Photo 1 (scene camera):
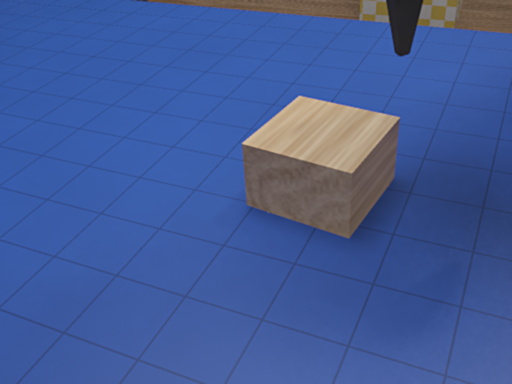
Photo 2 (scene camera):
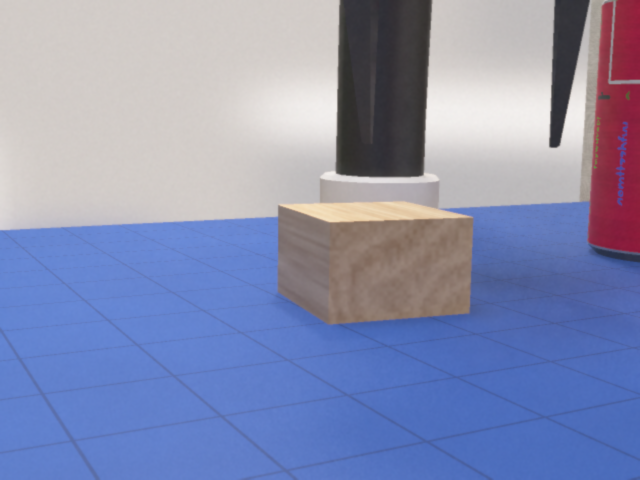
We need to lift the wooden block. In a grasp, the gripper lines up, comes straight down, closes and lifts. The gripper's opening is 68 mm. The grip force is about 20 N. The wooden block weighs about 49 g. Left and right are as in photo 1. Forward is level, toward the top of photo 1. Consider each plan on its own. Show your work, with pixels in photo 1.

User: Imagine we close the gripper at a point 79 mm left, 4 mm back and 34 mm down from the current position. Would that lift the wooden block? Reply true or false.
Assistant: Open fingertips: (233, 135) and (305, 207)
Their height above the table: 20 mm
Way in: clear.
The fingers overlap it by 13 mm from their tips.
They meet a corner or a slope.
That's too steep for friction to hold.
Answer: false

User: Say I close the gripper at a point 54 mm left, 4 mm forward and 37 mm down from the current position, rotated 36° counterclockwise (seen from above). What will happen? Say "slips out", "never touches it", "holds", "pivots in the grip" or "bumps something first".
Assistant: Open fingertips: (254, 147) and (396, 178)
Their height above the table: 16 mm
Way in: clear.
The fingers overlap it by 16 mm from their tips.
Width at the pads: 50 mm
Once gripped, the pads press on it about 5° from head-on.
Weight: about 49 g
Center of mass: (322, 161), 1 mm horizontally from the middle of where it's gripped
The pads can hold that.
Answer: holds

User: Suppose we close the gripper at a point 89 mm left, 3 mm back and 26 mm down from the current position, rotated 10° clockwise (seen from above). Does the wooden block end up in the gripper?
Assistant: Open fingertips: (224, 118) and (267, 195)
Their height above the table: 27 mm
Way in: clear.
The fingers overlap it by 5 mm from their tips.
They only catch its edge, so the first finger pushes it aside.
Answer: No.
